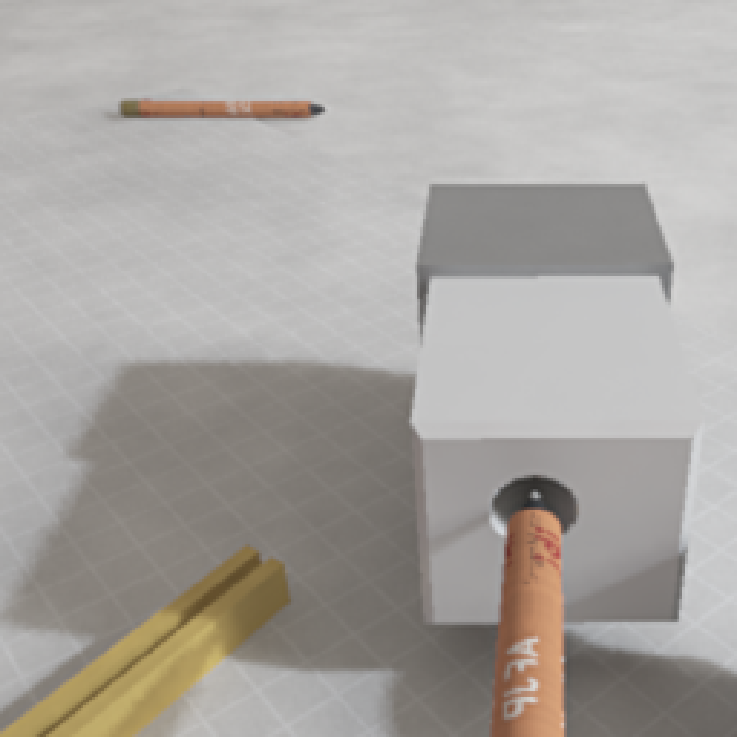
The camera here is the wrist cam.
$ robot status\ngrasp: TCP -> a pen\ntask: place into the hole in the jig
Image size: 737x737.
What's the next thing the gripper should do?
Swing the pen's rear end 3 deg to the right and 5 deg away from the viewer, pivoting on its leading end. Shift the pen 3.3 mm away from the viewer. Then push it straight in.
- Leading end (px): (534,494)
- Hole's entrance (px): (533,511)
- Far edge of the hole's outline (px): (535,543)
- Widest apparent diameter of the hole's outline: 86 px
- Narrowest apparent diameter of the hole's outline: 67 px
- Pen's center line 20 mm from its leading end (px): (531,581)
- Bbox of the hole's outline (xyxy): [490, 477, 576, 543]
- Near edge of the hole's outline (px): (532,476)
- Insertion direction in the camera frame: [-0.01, -0.54, 0.84]
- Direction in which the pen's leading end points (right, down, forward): [0.04, -0.46, 0.89]
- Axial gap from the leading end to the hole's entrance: 0.2 mm
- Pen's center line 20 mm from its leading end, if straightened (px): (539,592)
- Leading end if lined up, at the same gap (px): (533,511)
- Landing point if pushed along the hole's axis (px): (534,493)
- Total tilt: 6 deg
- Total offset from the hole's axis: 3.3 mm
